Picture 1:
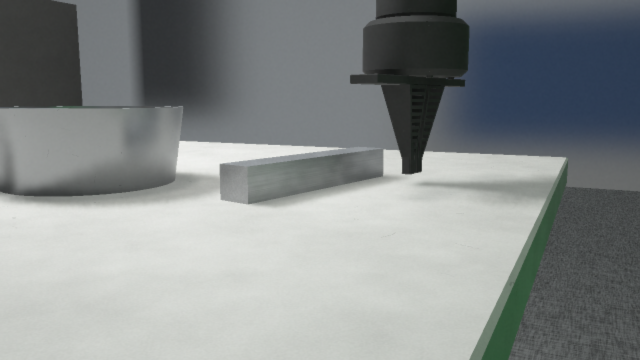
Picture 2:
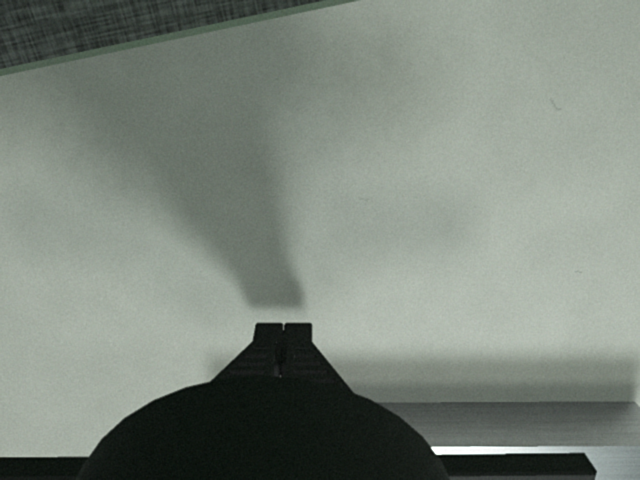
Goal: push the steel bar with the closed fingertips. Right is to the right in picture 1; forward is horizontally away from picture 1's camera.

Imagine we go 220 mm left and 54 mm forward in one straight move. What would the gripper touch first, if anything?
The steel bar
